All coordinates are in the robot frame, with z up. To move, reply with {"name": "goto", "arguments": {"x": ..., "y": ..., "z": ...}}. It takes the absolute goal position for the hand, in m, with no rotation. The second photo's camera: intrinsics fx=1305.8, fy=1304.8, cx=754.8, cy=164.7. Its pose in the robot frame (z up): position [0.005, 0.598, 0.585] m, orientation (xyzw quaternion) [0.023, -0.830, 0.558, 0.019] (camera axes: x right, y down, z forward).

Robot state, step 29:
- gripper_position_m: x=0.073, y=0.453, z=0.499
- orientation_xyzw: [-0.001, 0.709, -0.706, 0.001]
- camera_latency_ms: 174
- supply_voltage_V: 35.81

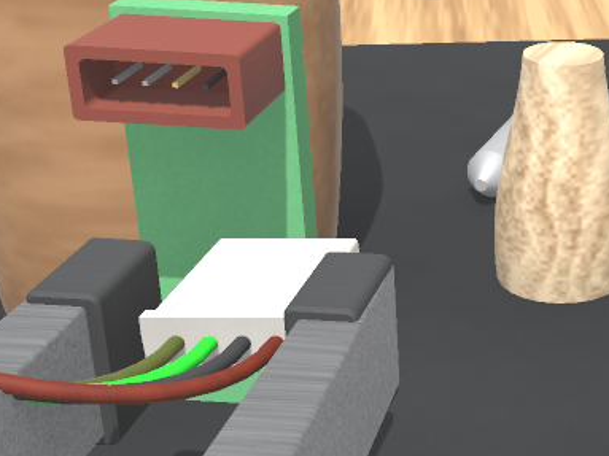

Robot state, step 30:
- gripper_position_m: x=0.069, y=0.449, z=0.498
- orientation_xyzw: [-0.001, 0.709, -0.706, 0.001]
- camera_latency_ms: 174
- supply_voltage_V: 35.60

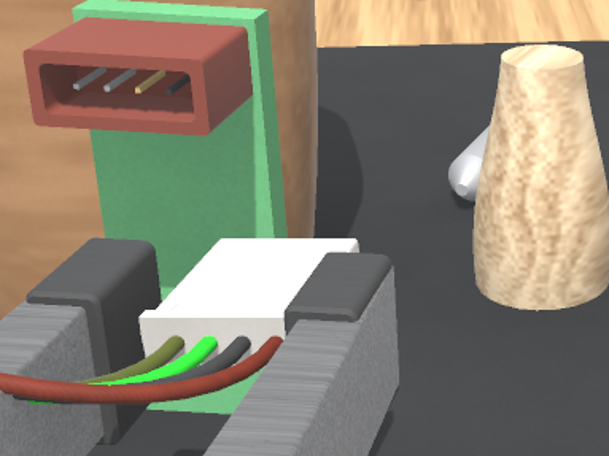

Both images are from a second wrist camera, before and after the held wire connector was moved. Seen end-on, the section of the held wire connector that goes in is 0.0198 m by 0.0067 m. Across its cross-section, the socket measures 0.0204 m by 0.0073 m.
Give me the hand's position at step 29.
x=0.073, y=0.453, z=0.499

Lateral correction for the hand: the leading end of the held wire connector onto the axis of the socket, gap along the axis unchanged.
{"name": "goto", "arguments": {"x": 0.091, "y": 0.449, "z": 0.521}}

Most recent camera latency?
174 ms
